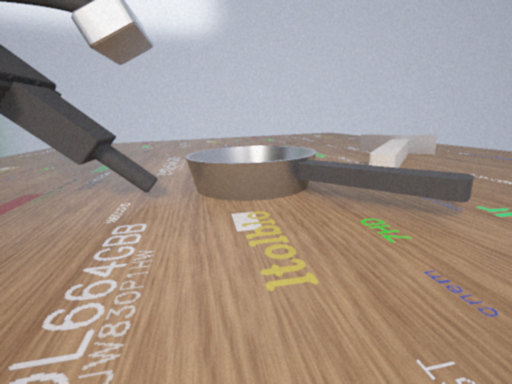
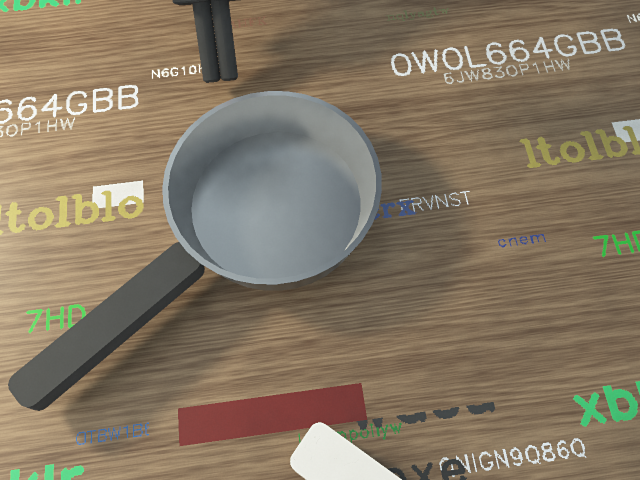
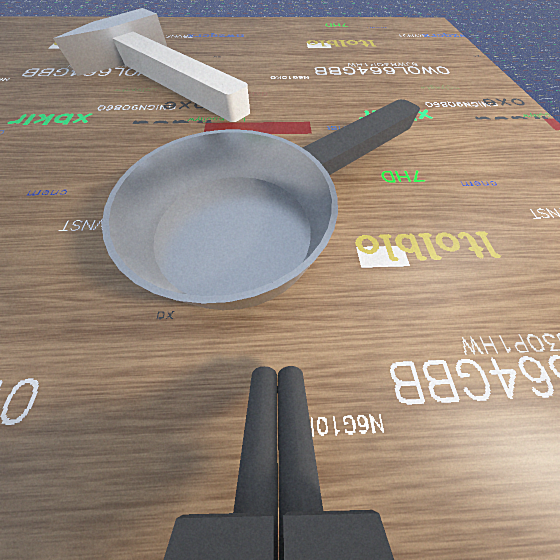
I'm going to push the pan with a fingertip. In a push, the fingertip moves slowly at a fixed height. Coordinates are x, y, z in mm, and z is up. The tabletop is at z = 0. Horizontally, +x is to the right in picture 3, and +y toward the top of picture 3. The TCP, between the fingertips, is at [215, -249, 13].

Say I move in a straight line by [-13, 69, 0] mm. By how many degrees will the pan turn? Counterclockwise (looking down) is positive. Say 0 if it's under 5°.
0

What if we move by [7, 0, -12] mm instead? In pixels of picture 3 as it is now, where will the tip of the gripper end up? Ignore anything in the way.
[290, 374]
